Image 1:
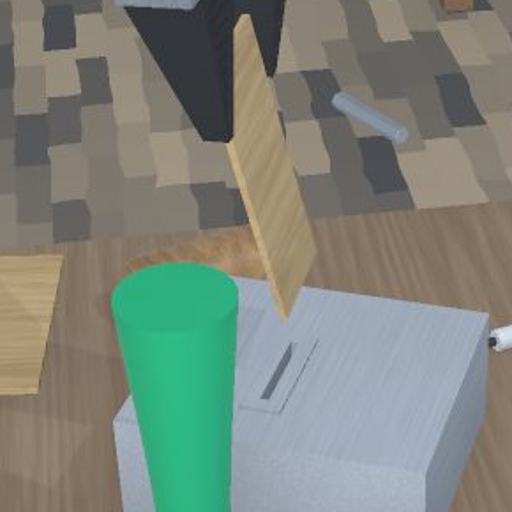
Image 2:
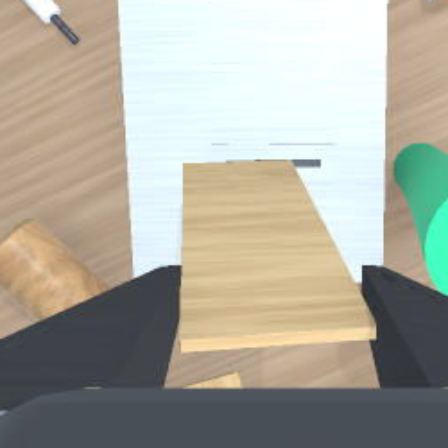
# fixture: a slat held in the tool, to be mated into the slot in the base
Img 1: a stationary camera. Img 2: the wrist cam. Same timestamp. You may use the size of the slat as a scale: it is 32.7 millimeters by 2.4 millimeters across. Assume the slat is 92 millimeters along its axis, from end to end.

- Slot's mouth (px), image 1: x=280, y=370
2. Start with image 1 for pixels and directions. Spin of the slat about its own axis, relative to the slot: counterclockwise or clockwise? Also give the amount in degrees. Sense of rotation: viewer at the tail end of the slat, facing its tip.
1 degree clockwise
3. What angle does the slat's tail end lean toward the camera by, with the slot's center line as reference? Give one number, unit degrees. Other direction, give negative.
7
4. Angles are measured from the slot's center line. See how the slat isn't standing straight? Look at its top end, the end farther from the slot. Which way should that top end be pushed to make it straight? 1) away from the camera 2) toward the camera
1
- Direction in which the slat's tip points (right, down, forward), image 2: [-0.13, -0.31, 0.94]
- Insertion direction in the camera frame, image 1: [0.02, 0.80, 0.60]
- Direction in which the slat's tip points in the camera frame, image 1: [0.21, 0.69, 0.69]
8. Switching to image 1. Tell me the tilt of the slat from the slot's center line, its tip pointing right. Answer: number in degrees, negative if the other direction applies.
11
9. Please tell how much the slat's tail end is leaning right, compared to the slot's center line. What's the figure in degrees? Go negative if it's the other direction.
-11
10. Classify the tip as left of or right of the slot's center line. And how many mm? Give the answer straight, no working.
7.3 mm right
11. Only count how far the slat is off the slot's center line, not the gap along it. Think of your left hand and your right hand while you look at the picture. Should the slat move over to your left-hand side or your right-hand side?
It should move over to the left-hand side.
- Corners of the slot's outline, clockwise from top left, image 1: x=290, y=341, x=299, y=342, x=268, y=399, x=260, y=398
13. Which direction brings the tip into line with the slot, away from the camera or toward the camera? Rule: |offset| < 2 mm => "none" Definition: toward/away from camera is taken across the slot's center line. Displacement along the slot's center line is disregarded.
Toward
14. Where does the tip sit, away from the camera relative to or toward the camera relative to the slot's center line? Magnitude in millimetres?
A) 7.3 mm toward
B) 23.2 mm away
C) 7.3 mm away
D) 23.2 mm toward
C
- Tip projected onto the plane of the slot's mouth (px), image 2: x=246, y=151
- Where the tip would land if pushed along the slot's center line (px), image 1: x=301, y=356
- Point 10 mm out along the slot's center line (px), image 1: x=278, y=345
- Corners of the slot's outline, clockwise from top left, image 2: x=225, y=160, x=320, y=159, x=320, y=167, x=225, y=168
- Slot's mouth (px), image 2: x=273, y=163
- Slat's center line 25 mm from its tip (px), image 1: x=281, y=226
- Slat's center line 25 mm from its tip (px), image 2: x=244, y=194
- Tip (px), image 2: x=237, y=165
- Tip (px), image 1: x=298, y=285
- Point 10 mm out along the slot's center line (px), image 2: x=271, y=169
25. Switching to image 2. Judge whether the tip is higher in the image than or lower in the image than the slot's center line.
Higher
